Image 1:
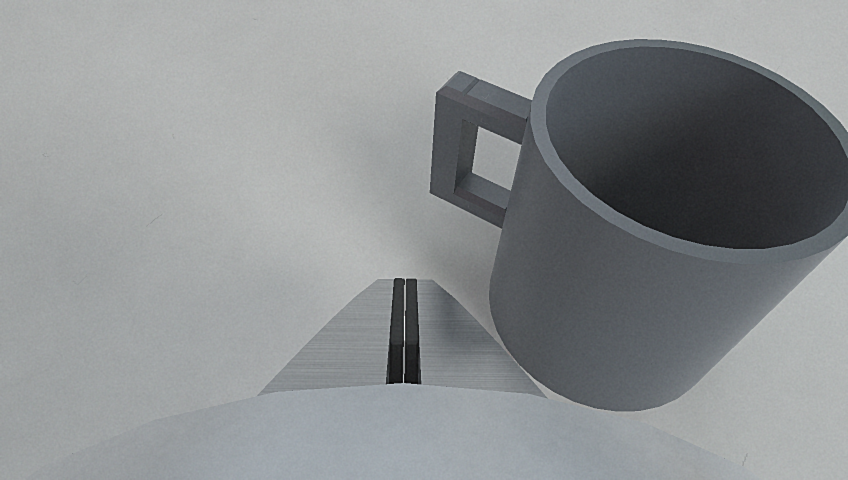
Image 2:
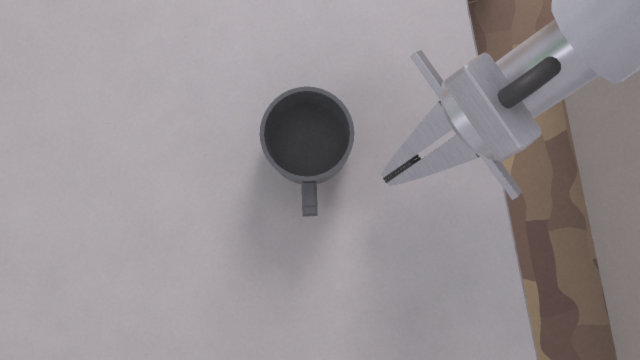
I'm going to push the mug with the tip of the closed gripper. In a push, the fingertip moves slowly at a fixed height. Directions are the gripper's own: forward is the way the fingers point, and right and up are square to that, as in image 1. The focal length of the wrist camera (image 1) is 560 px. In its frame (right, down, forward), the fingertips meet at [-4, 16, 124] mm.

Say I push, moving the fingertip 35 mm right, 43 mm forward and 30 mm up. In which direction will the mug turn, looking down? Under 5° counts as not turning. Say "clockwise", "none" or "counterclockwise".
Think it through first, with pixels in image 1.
The push goes from [404, 313] to [532, 151].
In image 1, it goes mostly up.
The center of mass is at [610, 236]. Projected to the push's height, it's at [632, 192].
The push's line passes left of the center of mass.
Pushing up, left of the center of mass, turns it clockwise.
Answer: clockwise

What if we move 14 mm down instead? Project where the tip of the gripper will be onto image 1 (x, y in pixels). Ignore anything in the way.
[403, 371]

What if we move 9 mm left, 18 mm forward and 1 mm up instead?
[368, 279]

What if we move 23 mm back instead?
[403, 364]

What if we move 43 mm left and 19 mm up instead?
[198, 227]

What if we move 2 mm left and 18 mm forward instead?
[396, 283]

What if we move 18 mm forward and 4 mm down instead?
[404, 298]
